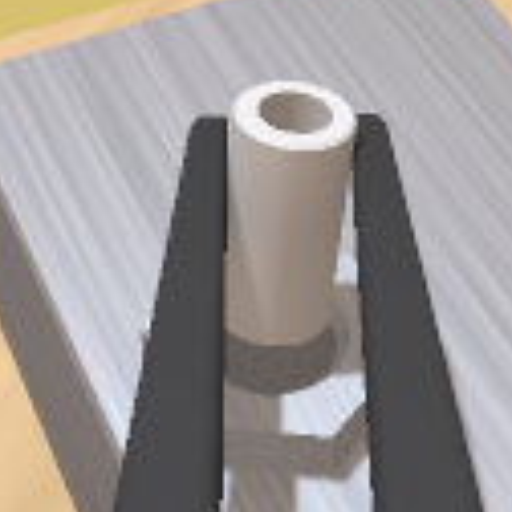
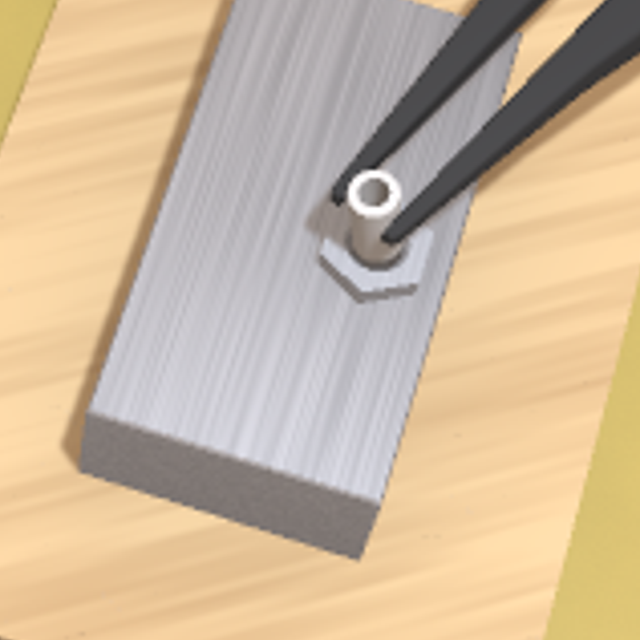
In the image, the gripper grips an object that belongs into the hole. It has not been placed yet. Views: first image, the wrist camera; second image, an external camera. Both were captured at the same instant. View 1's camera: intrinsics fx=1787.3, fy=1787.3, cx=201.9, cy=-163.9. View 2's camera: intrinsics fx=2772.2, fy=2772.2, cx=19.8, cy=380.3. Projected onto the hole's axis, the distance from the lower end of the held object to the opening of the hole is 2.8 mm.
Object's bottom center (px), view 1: (271, 307)
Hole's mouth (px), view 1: (273, 335)
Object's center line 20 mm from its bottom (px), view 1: (295, 113)
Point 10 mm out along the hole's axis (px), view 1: (271, 254)
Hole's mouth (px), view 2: (377, 243)
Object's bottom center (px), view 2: (378, 238)
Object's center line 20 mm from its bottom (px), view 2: (373, 193)
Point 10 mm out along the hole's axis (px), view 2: (385, 218)
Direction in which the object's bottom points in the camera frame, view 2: [0.16, 0.40, 0.90]
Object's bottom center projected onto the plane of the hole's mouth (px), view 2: (375, 245)
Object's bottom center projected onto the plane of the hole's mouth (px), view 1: (271, 329)
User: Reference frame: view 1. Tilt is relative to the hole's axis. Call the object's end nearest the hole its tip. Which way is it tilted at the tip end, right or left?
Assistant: left
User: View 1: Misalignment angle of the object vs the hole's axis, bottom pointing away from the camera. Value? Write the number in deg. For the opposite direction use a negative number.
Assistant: -9
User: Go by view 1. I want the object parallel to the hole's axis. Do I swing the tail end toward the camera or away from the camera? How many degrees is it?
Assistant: Toward, 9°
